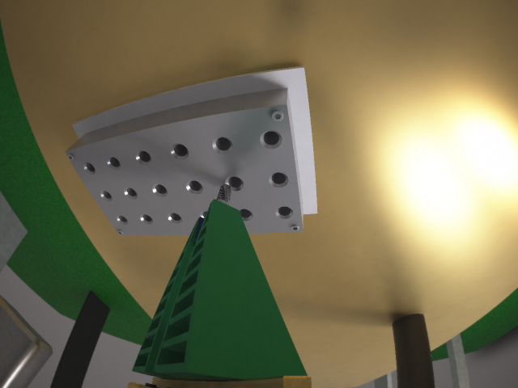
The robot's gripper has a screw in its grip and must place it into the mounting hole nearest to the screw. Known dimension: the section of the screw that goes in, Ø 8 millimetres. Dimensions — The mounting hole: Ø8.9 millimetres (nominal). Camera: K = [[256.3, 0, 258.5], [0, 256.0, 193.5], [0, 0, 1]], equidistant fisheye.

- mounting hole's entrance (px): [234, 183]
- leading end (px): [226, 189]
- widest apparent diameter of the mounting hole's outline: 14 px
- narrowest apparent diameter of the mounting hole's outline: 11 px
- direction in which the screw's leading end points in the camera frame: [0.07, -0.59, 0.80]
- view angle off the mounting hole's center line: 40°
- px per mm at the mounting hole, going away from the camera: 1.2
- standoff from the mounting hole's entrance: 3.8 mm
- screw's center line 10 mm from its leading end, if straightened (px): [222, 199]
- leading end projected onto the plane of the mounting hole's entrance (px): [227, 185]
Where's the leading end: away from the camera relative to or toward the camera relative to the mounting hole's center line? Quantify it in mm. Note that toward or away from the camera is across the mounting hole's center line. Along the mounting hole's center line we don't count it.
away, 2.9 mm
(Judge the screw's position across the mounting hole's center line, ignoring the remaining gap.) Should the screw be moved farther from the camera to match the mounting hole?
No
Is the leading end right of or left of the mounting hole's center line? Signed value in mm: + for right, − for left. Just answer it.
-3.9
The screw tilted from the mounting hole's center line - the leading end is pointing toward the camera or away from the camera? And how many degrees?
away, 5°
